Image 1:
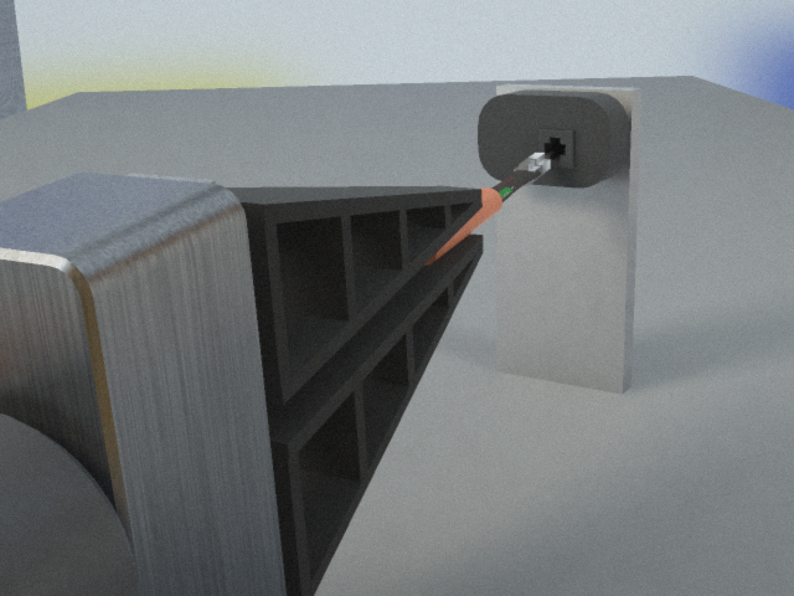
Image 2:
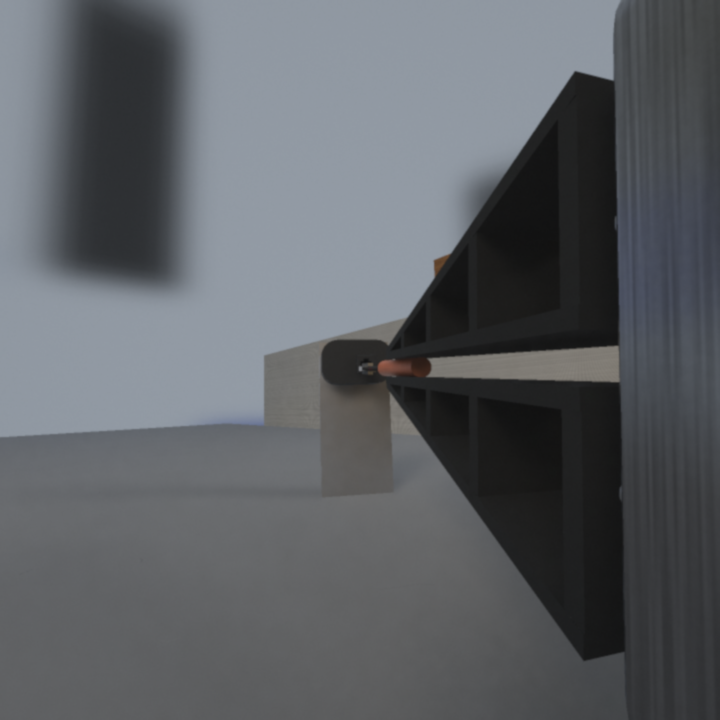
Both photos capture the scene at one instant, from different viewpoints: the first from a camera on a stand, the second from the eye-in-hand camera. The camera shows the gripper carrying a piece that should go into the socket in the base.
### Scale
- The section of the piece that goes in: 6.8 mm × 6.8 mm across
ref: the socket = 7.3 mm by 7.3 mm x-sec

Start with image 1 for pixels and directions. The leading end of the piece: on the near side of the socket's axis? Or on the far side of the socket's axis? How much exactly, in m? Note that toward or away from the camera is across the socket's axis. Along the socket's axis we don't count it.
Far side, 0.0036 m

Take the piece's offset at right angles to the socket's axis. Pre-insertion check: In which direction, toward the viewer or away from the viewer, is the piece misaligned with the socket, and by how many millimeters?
Away from the viewer, 3.6 mm

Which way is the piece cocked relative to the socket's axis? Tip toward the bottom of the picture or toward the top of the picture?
Up

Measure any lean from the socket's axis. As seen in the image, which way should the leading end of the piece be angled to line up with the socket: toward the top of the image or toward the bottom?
bottom

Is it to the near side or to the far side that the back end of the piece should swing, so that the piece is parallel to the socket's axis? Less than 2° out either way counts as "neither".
Far side

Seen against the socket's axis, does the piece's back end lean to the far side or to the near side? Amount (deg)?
Near side, 3°

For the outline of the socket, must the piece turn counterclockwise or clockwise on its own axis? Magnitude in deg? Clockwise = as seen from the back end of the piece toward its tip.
Counterclockwise, 1°

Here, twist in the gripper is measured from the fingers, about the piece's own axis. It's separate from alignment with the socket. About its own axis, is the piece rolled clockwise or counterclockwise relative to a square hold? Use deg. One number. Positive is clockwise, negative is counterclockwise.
0
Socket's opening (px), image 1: [554, 149]
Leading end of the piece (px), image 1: [540, 162]
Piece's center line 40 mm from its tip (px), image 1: [494, 196]
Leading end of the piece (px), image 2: [364, 368]
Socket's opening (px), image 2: [366, 364]
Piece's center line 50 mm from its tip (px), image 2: [388, 368]
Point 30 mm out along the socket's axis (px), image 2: [374, 358]
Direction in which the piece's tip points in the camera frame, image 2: [-0.24, 0.03, 0.97]
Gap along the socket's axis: 0.0054 m
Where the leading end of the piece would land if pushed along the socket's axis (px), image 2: [362, 369]
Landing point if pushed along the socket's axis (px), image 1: [547, 160]

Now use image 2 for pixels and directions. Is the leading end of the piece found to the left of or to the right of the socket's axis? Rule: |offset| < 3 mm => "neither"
neither

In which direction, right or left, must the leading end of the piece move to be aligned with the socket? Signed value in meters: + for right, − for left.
+0.0023

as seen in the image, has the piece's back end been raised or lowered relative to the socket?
it's been lowered.

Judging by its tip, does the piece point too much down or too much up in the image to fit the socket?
up
